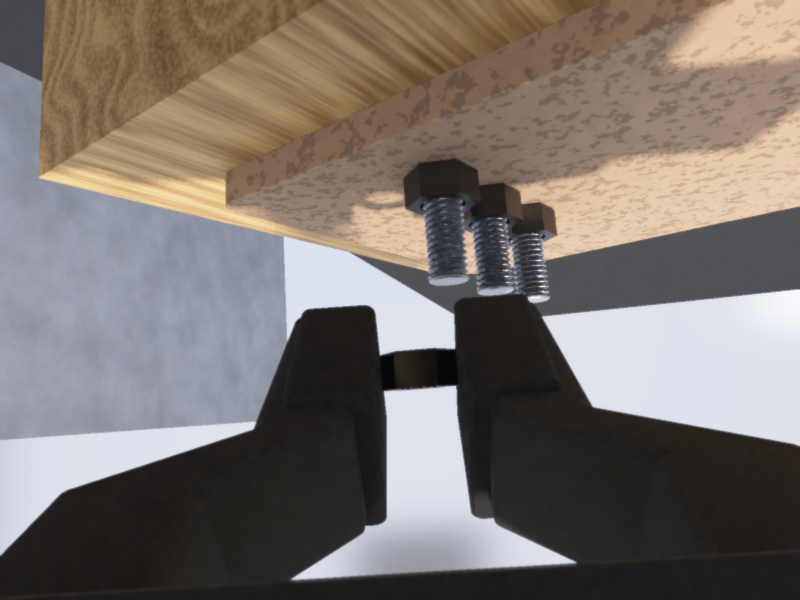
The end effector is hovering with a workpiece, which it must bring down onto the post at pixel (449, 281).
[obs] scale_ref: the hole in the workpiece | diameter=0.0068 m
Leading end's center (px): (417, 351)
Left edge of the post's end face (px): (428, 283)
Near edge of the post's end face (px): (449, 277)
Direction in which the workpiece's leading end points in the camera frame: [-0.07, -0.98, 0.16]
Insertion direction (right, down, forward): [-0.07, -0.98, 0.18]
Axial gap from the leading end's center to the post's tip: 9.8 mm
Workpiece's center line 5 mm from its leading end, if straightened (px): (419, 387)
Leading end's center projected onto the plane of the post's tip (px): (412, 282)

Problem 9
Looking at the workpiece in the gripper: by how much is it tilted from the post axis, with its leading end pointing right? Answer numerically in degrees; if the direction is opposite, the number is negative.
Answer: 0

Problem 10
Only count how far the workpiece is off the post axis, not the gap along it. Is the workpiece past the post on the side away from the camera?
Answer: No

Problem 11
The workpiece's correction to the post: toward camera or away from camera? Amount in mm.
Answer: Away from camera, 1.3 mm.
